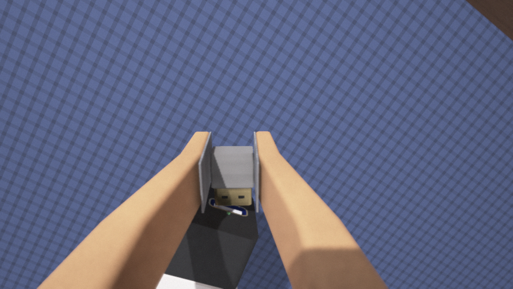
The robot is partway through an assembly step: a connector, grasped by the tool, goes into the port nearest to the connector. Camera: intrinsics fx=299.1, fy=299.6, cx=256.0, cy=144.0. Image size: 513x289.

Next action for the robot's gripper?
Tilt the connector's back end 20° right and 7° away from the camera, pivoting on its tip. Move the connector 1.5 mm left. Then guide it straight in.

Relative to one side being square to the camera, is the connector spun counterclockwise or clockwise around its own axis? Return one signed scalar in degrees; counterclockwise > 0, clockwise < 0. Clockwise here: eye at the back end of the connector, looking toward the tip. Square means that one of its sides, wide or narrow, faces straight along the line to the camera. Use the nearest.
-3

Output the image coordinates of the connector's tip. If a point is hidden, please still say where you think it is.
(233, 202)

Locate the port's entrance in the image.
(228, 207)

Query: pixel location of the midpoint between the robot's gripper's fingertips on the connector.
(233, 151)

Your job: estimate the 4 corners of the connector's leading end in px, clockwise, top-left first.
(215, 199), (251, 198), (252, 205), (214, 206)

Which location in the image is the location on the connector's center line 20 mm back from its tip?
(232, 169)

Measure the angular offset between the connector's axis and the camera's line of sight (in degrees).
59

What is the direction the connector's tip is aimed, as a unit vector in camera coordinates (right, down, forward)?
[-0.01, 0.94, 0.35]

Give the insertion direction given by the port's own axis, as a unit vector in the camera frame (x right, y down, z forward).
[-0.36, 0.90, 0.25]

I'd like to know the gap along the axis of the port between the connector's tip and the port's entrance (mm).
3.7

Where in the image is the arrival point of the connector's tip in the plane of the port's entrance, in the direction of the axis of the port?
(231, 208)

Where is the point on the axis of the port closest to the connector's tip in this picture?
(230, 201)

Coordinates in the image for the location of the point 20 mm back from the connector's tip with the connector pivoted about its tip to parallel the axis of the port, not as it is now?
(246, 170)
